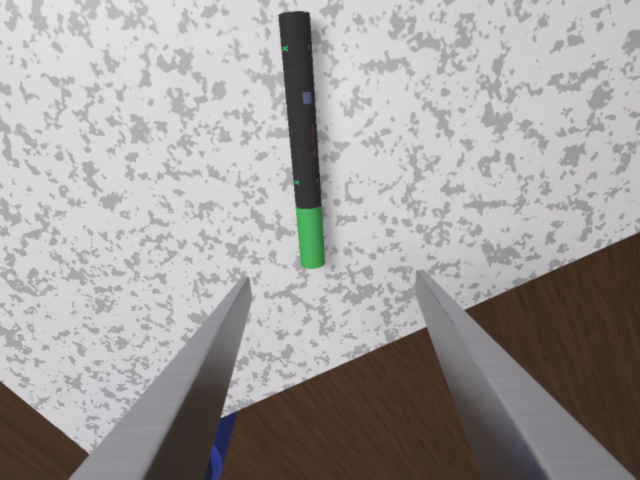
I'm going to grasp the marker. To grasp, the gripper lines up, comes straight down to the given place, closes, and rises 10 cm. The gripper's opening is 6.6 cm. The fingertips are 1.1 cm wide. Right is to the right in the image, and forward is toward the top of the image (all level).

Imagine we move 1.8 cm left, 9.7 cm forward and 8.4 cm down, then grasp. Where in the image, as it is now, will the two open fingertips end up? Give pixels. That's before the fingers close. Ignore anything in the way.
[233, 38] and [362, 31]

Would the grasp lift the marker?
Yes

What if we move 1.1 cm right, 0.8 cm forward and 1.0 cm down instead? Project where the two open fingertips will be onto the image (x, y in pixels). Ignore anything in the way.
[280, 258] and [439, 251]

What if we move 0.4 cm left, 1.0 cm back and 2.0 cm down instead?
[251, 282] and [393, 277]

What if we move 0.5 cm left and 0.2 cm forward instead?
[237, 283] and [402, 277]

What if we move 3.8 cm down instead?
[265, 248] and [397, 243]

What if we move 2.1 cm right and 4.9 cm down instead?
[308, 239] and [434, 234]

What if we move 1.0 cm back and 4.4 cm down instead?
[268, 259] and [393, 255]

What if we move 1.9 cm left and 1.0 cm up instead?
[197, 300] and [371, 293]

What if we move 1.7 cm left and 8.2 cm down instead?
[248, 217] and [355, 213]
